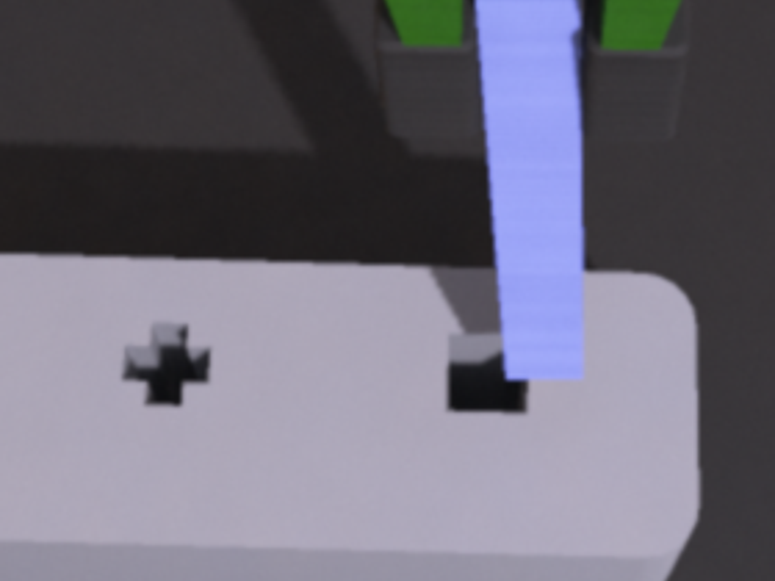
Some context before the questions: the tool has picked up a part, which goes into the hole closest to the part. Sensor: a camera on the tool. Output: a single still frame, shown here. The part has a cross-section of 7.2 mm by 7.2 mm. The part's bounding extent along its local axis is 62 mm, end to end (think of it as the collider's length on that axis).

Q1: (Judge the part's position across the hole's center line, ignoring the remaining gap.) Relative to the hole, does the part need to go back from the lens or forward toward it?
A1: Forward toward the lens, 1.2 mm.

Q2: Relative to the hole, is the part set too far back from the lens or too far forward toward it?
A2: Too far back from the lens, 1.2 mm.

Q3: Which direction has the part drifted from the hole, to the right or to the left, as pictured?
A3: It has drifted to the right.

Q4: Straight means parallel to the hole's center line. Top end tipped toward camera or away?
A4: away

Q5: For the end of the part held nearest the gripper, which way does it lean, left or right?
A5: left

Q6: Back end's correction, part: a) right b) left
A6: a

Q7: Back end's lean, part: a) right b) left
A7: b
